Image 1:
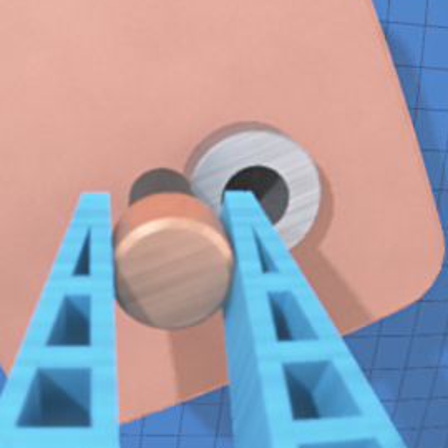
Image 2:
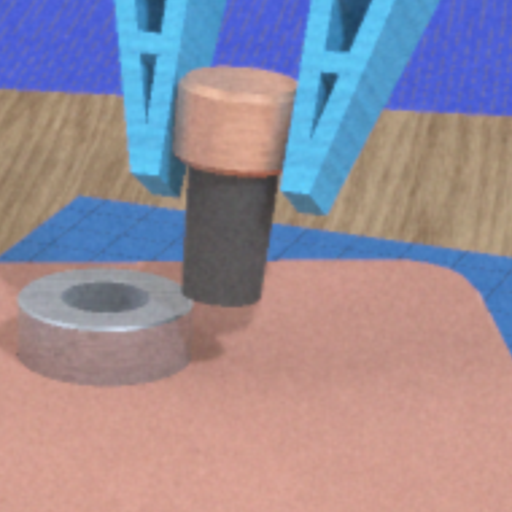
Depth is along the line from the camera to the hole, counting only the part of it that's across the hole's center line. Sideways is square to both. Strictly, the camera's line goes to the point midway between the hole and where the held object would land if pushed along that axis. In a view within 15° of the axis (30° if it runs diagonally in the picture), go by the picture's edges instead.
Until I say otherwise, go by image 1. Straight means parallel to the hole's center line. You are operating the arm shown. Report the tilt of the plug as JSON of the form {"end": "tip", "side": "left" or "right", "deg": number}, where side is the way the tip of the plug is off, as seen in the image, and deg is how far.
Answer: {"end": "tip", "side": "right", "deg": 4.2}
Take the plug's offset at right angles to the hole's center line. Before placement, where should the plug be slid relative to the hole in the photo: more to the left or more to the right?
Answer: It should be slid more to the right.
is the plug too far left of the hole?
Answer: yes
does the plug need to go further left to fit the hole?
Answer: no
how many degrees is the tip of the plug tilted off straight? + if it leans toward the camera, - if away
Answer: +2.3°
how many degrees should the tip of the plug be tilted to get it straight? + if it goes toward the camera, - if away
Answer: -2.3°
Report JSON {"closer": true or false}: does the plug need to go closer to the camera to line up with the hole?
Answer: {"closer": false}
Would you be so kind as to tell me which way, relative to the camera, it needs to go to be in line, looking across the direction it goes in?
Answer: Away from the camera
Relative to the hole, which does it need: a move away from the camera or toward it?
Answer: away
